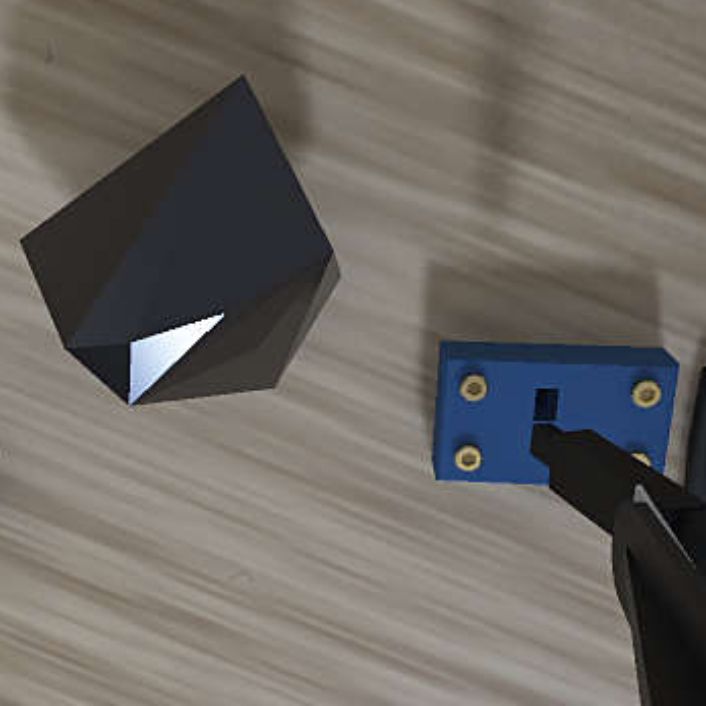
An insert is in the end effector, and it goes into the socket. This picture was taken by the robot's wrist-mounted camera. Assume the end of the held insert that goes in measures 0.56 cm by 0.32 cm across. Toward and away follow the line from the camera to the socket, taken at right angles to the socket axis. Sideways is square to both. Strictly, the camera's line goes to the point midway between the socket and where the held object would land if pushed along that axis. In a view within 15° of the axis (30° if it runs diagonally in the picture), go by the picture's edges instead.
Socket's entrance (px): [546, 404]
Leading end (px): [539, 437]
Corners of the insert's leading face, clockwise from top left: [532, 423], [549, 421], [545, 451], [529, 453]
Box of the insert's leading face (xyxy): [529, 421, 549, 453]
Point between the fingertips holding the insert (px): [692, 535]
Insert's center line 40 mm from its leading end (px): [696, 547]
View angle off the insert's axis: 39°
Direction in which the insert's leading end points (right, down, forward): [-0.25, -0.31, 0.92]
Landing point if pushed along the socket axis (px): [526, 412]

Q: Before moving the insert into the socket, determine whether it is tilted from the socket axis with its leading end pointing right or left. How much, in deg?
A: Left, 18°

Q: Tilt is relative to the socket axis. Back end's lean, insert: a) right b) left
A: a

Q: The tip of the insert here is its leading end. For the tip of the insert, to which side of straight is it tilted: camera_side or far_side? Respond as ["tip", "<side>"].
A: ["tip", "camera_side"]

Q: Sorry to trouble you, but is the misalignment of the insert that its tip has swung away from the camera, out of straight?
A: No
